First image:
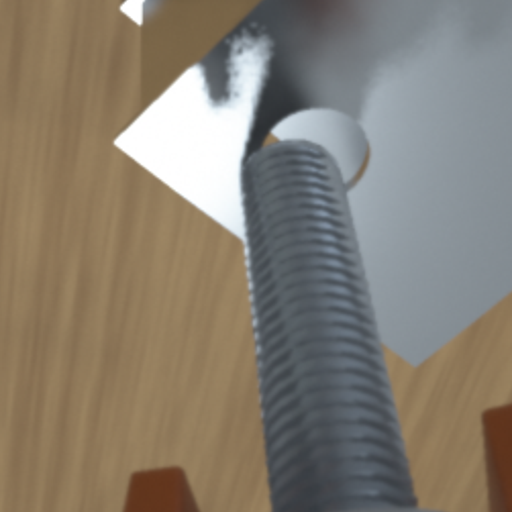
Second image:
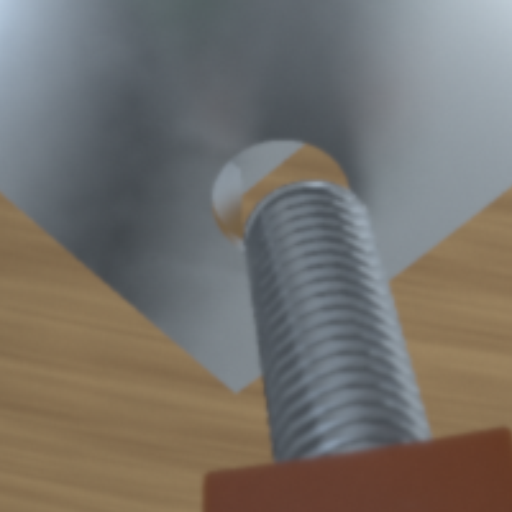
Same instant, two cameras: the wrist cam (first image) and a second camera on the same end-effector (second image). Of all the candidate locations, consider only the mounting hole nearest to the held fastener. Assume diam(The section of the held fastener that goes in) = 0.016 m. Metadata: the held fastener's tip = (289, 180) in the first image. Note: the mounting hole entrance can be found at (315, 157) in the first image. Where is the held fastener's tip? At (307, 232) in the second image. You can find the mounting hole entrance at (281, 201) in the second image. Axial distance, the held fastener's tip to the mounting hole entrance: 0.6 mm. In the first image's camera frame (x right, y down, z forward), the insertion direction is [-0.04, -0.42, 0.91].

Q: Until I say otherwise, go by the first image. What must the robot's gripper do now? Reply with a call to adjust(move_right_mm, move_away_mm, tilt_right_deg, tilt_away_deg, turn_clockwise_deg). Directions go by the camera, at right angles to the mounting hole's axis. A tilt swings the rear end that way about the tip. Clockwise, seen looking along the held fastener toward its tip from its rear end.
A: adjust(4.6, -2.4, 2, -3, 0)
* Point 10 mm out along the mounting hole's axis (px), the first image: (325, 193)
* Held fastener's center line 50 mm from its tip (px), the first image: (332, 434)
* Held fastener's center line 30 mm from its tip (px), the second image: (340, 389)
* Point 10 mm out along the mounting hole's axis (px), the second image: (284, 245)
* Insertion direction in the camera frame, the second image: [0.03, -0.39, 0.92]
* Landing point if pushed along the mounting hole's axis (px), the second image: (306, 229)
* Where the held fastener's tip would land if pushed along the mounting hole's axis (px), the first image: (289, 177)
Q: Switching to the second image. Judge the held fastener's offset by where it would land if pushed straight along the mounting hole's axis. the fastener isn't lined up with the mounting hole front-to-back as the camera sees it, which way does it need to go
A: forward, toward the camera
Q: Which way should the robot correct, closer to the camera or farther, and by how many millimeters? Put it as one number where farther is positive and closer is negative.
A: -4 mm
